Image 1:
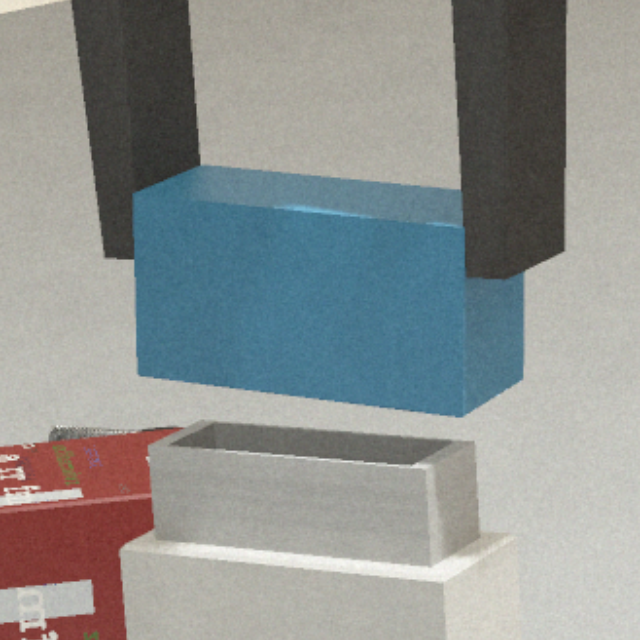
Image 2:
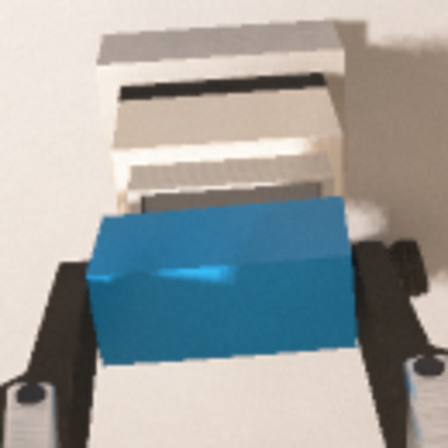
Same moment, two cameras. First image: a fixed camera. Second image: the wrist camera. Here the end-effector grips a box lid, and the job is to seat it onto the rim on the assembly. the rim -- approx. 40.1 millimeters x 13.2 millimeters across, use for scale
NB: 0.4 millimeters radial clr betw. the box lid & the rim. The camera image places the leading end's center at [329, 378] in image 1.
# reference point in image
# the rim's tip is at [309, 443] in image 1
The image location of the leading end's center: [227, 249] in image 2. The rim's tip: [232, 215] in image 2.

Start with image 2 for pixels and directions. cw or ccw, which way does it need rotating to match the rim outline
cw
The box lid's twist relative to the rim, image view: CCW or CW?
CCW
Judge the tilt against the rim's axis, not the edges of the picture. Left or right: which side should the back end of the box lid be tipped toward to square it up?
Right
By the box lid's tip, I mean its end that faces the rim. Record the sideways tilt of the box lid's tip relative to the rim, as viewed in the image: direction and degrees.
Right, 3.8°
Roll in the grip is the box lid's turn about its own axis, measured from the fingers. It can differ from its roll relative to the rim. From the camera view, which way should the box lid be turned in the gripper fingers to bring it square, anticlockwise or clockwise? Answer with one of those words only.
clockwise
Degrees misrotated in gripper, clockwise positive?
-2.8°
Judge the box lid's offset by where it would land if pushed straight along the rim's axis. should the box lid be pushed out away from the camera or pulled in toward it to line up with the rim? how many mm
pulled in toward the camera, 3.1 mm
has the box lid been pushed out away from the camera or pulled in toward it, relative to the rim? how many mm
pushed out away from the camera, 3.1 mm
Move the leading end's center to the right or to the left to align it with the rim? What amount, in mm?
Right, 1.7 mm
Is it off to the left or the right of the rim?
left
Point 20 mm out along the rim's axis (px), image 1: [299, 288]
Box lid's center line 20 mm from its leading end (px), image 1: [328, 223]
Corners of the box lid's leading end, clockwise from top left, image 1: [137, 376], [205, 341], [523, 381], [462, 418]
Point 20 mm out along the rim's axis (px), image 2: [237, 264]
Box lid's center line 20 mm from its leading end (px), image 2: [223, 302]
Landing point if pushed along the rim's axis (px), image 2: [225, 230]
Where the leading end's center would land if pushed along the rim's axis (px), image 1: [333, 438]
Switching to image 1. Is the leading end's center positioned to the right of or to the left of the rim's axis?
Right
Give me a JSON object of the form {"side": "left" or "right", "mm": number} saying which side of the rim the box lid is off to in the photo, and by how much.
{"side": "right", "mm": 3.0}
